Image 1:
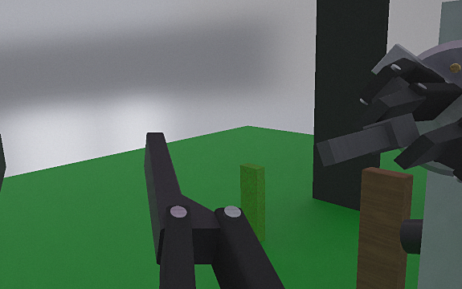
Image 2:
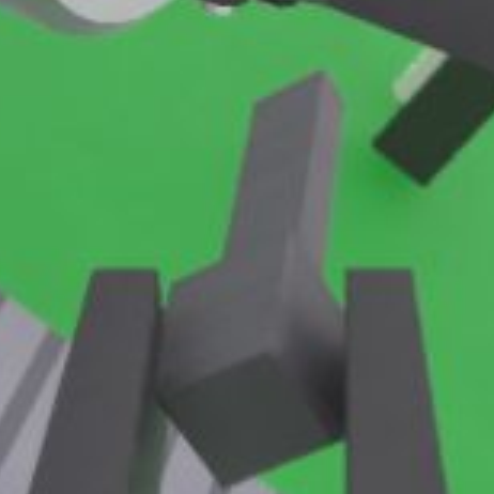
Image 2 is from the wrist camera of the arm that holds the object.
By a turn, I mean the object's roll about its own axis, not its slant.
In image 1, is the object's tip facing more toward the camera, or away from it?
Toward
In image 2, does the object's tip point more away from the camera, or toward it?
Away
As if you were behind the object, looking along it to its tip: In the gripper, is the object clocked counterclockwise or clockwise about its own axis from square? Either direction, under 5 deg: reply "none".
Counterclockwise
